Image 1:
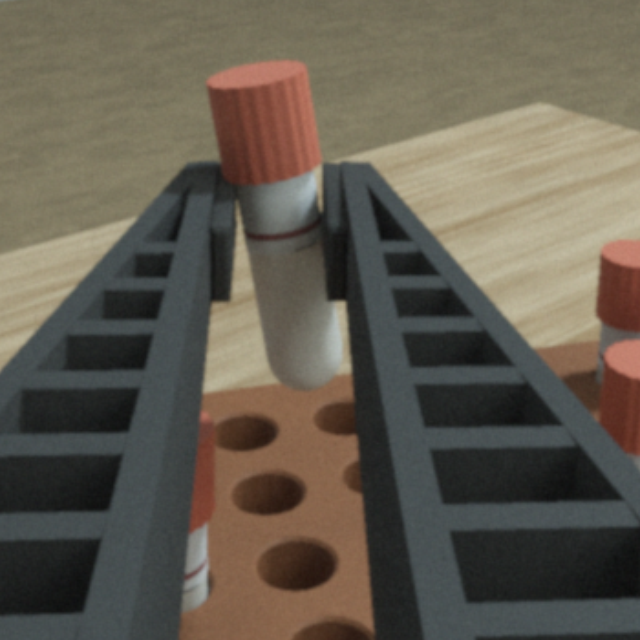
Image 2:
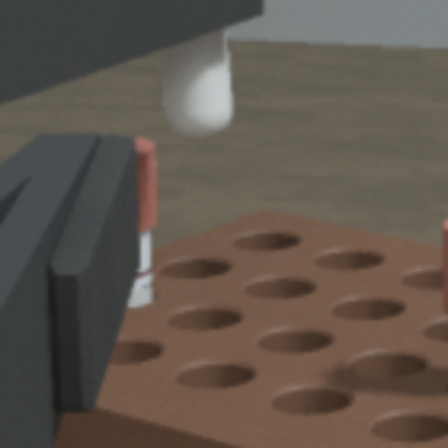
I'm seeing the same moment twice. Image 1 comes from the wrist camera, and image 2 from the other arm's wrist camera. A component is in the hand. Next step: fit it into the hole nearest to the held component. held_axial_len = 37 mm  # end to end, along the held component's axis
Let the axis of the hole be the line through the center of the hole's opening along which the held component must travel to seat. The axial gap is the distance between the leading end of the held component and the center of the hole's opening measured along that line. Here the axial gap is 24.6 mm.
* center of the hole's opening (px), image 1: (296, 562)
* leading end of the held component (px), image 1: (310, 385)
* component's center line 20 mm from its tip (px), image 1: (282, 224)
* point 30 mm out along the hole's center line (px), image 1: (298, 340)
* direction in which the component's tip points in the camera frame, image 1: [0.14, 0.95, 0.26]
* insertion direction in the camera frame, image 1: [-0.03, 0.95, 0.30]
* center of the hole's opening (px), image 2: (204, 317)
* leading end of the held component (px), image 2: (201, 141)
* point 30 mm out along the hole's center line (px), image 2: (199, 98)
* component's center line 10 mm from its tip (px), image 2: (194, 65)
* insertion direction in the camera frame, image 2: [-0.02, 0.98, 0.22]
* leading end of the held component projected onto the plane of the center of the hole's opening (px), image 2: (205, 321)
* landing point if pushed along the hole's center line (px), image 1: (307, 567)
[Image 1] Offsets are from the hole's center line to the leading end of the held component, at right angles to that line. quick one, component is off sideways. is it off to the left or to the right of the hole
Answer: to the right
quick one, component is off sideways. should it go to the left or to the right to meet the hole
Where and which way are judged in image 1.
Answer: to the left
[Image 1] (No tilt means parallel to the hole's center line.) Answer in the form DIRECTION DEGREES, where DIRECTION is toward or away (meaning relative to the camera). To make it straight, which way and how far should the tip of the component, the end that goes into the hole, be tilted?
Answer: away 2
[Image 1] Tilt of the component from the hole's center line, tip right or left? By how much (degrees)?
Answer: 10° right
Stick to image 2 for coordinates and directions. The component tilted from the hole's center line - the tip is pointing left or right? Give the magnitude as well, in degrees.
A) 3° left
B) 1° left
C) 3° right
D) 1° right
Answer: C
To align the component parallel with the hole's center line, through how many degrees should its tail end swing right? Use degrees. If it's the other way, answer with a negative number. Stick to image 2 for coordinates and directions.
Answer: +3
